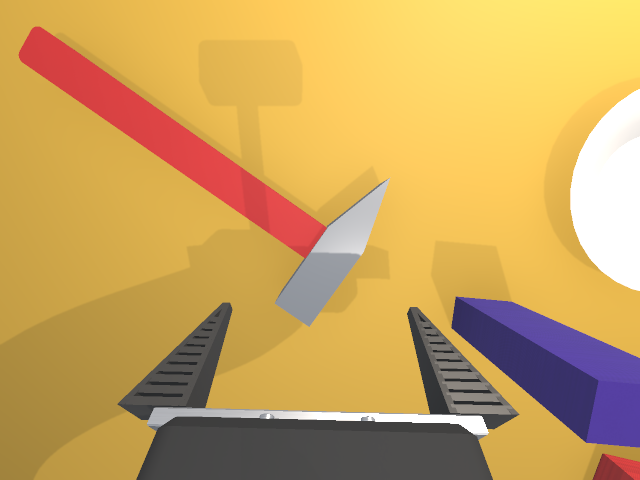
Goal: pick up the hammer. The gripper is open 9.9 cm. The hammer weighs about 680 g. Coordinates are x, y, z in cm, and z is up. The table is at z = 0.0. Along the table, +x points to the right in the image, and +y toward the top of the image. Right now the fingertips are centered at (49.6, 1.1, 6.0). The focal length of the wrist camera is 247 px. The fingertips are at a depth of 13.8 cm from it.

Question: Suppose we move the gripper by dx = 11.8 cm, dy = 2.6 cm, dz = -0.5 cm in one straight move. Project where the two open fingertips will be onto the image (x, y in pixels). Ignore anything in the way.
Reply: (440, 258) and (616, 262)

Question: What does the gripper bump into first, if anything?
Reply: The tall block
